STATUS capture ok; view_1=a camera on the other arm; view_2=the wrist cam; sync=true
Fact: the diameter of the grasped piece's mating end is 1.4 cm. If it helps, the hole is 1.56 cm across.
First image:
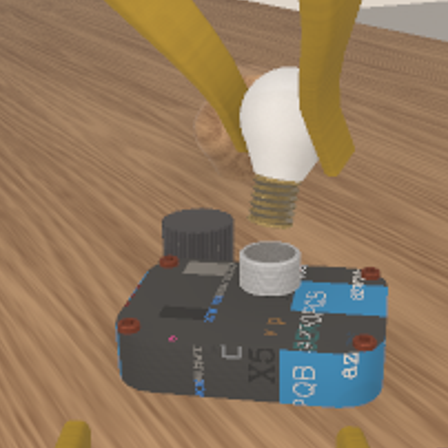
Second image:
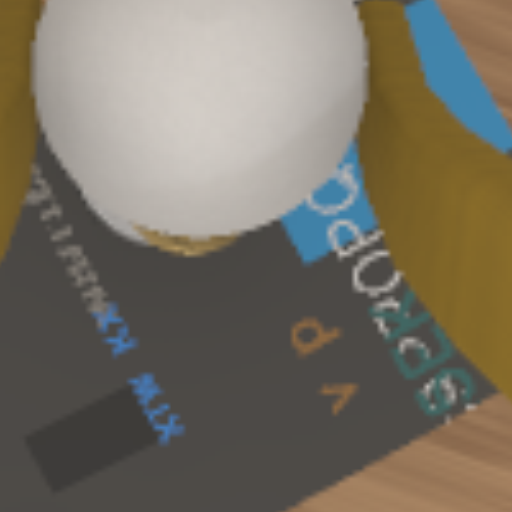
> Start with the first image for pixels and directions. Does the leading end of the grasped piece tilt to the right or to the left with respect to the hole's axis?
left

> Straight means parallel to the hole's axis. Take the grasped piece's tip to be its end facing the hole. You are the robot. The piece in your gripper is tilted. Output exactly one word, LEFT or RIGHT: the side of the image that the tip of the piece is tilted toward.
LEFT

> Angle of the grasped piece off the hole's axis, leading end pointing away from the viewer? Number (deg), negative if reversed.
-10

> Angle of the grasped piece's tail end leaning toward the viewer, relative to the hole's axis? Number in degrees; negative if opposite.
-10

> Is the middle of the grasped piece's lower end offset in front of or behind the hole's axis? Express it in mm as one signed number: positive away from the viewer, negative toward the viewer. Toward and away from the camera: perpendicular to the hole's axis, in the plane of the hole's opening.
-6

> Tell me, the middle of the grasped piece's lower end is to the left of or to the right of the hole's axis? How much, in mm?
0 mm
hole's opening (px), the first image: (270, 252)
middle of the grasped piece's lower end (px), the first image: (269, 223)
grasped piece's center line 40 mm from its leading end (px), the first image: (295, 84)
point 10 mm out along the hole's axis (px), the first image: (270, 221)
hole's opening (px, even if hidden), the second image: (160, 154)
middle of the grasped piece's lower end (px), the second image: (190, 190)
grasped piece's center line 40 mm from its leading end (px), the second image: (203, 24)
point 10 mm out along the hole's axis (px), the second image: (156, 143)
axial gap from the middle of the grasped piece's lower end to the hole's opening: 12 mm
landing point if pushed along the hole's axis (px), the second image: (192, 199)
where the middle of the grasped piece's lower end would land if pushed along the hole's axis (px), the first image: (269, 260)

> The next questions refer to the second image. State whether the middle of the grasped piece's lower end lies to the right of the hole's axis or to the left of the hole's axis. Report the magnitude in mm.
right, 3 mm
